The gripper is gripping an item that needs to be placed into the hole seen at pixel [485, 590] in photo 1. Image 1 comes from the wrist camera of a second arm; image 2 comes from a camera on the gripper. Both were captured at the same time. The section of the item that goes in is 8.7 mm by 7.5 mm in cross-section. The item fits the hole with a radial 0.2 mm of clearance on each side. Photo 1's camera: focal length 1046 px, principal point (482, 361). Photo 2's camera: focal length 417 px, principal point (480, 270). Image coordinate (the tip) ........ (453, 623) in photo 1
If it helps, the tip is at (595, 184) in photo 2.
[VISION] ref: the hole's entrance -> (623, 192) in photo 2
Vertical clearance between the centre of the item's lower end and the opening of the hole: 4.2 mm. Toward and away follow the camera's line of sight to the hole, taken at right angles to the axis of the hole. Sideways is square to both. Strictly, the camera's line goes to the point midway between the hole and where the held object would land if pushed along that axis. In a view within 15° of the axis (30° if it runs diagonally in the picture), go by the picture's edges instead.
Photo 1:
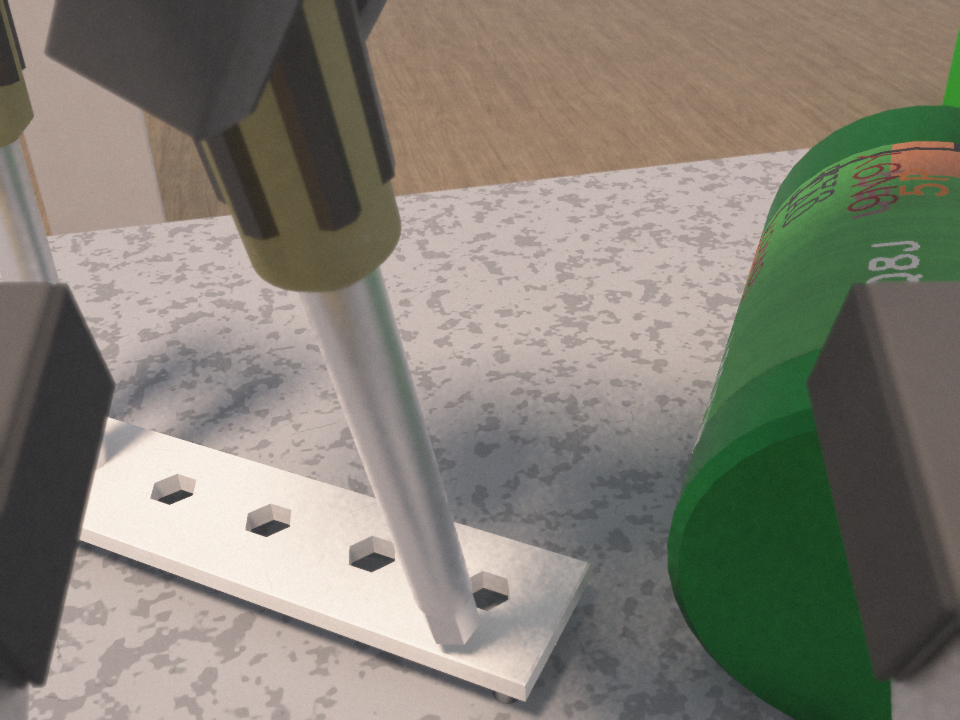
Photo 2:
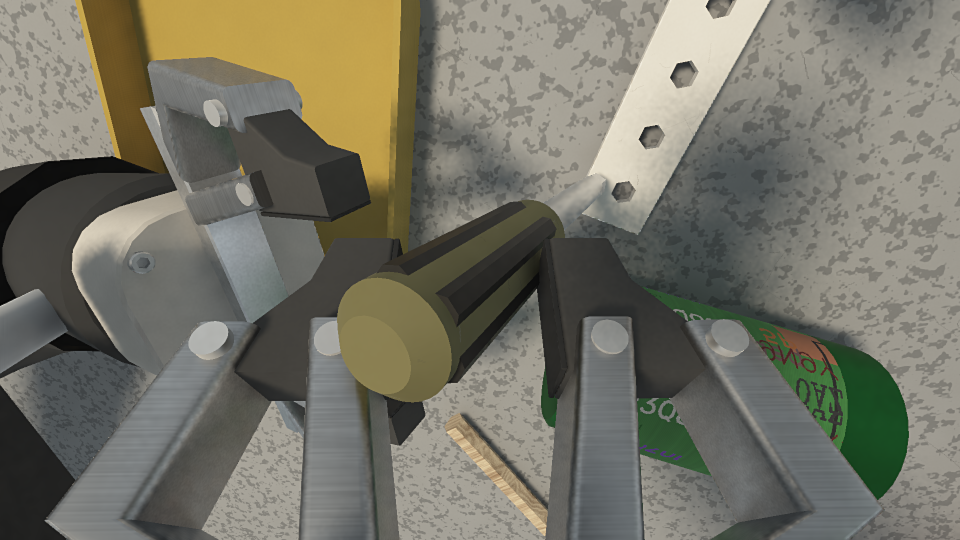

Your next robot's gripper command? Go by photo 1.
Swing the item's back end 7.0° to the right and 14.3° further from the camera, pivoting on its tip. Twist it 18.3° clockwise, as seen from its back end. Shift the item 5.2 mm to the right and 10.6 mm further from the camera. Then push it straight in.
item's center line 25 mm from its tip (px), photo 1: (424, 534)
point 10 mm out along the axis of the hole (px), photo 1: (483, 545)
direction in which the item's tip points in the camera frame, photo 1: [0.14, 0.66, 0.74]
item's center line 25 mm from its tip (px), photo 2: (581, 195)
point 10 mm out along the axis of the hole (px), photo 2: (627, 199)
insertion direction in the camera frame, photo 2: [0.16, -0.42, 0.89]
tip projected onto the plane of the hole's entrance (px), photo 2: (594, 181)
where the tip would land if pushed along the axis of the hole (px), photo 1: (454, 642)
